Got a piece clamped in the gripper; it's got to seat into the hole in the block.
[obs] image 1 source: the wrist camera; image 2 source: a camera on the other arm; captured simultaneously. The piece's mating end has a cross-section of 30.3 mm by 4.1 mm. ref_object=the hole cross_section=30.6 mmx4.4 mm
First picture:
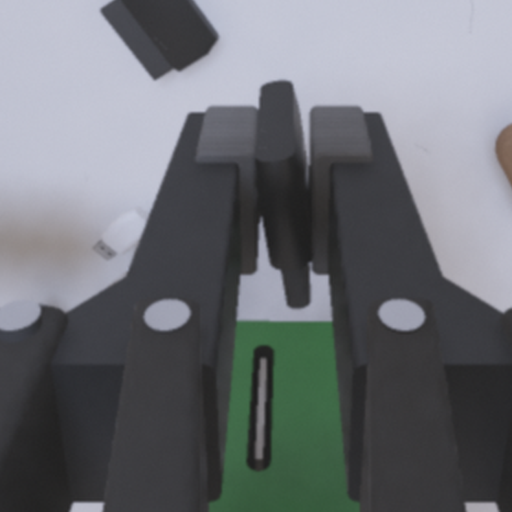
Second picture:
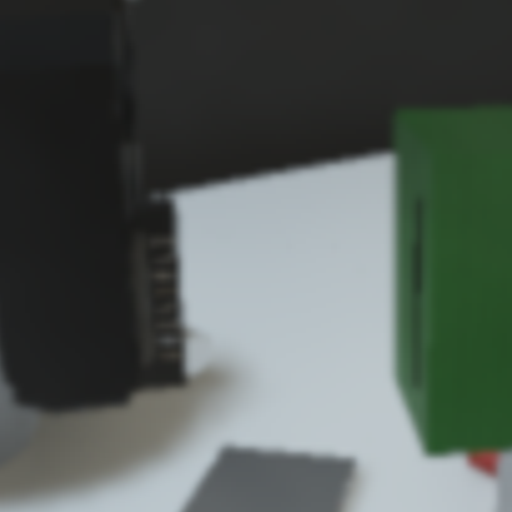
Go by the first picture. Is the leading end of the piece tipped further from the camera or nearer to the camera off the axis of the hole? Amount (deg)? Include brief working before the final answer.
If it were straight, the piece would be seen about 54° from end-on
It's seen about 54° from end-on
Its rear end leans 54 - 54 = 0°
Final answer: 0 deg
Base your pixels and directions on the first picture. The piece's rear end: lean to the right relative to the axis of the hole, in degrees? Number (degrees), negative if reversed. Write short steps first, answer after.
Leading end at (297, 251)
20 mm back along its center line: (281, 152)
If it were straight, that would be at (298, 151)
The difference has a component of 16.9 px to the left
At about 6.04 px/mm, that's 16.9 / 6.04 = 2.8 mm
Its rear end leans asin(2.8 / 20) = 8° that way, so its leading end points to the right
Final answer: -8
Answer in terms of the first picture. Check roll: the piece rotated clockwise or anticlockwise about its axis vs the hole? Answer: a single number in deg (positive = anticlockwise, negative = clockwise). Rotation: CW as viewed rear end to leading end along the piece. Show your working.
Across its leading end, its midline runs from (286, 253) to (309, 250)
Matched to the hole, that would run from (286, 253) to (309, 250)
So it's rolled about 0°
Final answer: 0
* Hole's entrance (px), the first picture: (261, 401)
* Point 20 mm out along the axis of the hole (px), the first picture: (260, 318)
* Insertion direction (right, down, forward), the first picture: [0.00, 0.93, 0.38]
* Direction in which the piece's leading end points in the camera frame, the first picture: [0.14, 0.91, 0.38]
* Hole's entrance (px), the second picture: (417, 295)
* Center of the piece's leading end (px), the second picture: (180, 293)
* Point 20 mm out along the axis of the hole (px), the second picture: (281, 303)
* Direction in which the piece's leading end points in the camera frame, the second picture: [0.95, -0.11, 0.29]
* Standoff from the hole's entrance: 34.7 mm
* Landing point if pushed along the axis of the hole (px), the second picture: (409, 280)
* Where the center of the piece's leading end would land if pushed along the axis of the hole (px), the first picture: (296, 401)
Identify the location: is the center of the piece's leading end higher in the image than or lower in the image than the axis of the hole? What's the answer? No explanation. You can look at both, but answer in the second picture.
Higher
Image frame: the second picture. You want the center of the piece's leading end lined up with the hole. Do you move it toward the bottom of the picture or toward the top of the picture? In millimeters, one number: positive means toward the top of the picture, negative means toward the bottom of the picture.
-2.4
